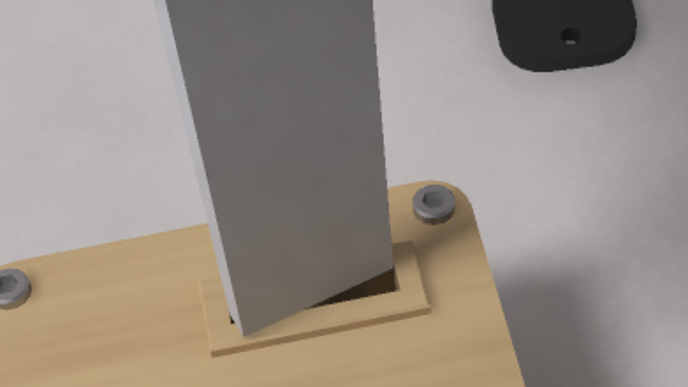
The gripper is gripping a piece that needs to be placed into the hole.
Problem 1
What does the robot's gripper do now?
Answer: Roll the piece 17° clockwise, as seen from its tail end. Then guide it straight in.
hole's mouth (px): (312, 292)
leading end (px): (312, 291)
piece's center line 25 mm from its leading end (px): (293, 174)
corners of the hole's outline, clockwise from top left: (225, 295), (393, 261), (400, 290), (231, 324)
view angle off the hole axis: 37°
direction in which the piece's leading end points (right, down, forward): [0.04, 0.48, 0.88]
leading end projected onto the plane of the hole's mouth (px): (312, 292)
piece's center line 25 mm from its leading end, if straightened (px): (291, 174)
